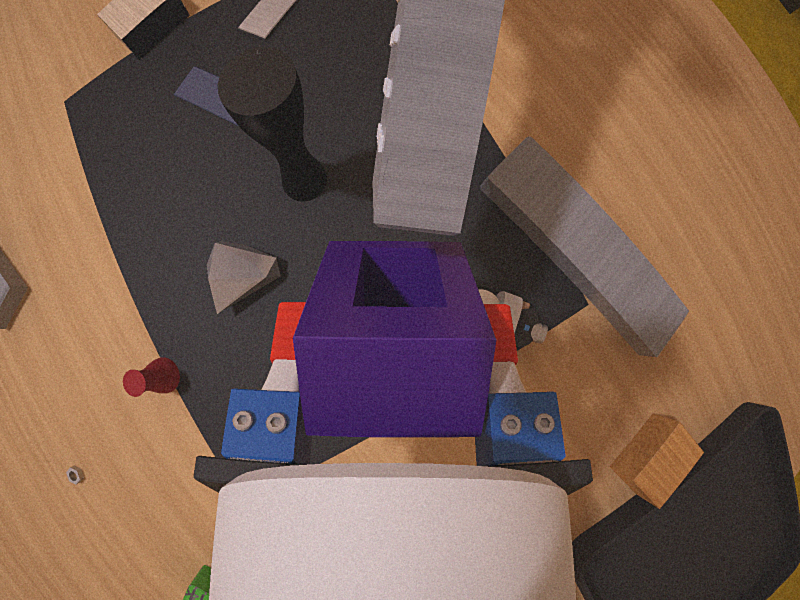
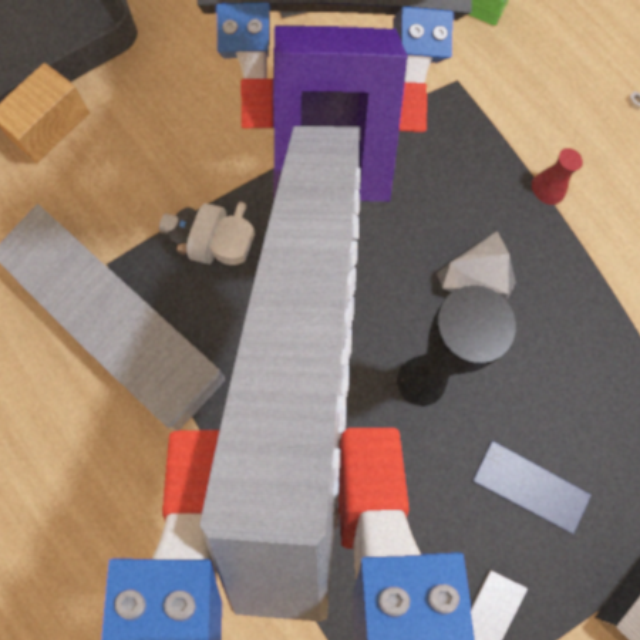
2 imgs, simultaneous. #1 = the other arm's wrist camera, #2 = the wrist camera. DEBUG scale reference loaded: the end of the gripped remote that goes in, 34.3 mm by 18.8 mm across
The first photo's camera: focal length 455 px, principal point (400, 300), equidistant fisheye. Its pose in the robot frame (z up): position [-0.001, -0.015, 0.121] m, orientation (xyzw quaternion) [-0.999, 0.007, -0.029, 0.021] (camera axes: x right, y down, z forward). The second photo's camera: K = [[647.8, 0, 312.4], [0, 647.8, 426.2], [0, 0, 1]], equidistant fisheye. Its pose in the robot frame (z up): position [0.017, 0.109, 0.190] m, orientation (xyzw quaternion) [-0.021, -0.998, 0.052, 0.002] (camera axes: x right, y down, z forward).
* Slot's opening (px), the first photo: (399, 273)

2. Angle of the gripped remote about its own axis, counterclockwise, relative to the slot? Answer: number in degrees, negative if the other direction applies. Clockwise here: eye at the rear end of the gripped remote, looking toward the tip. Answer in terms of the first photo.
3
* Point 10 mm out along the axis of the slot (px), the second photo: (334, 155)
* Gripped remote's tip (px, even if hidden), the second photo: (327, 174)

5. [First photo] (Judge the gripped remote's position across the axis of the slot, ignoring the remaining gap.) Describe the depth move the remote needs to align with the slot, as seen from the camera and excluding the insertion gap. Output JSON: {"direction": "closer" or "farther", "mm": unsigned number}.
{"direction": "closer", "mm": 3.2}
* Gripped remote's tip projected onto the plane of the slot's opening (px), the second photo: (324, 148)
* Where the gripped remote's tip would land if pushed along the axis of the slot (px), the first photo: (408, 268)

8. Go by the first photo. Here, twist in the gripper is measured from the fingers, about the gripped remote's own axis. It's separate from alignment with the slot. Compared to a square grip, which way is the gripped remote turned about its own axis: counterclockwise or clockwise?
Counterclockwise

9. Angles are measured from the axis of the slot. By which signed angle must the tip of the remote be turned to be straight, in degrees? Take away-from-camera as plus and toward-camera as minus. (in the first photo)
-2°
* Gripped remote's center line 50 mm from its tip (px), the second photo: (313, 273)
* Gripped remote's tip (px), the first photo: (410, 208)
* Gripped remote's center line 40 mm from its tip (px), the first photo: (436, 47)

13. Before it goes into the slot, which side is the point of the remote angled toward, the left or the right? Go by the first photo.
It's angled toward the left.

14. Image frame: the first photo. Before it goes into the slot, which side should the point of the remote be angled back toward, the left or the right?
It should be angled back toward the right.
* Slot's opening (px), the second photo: (332, 140)
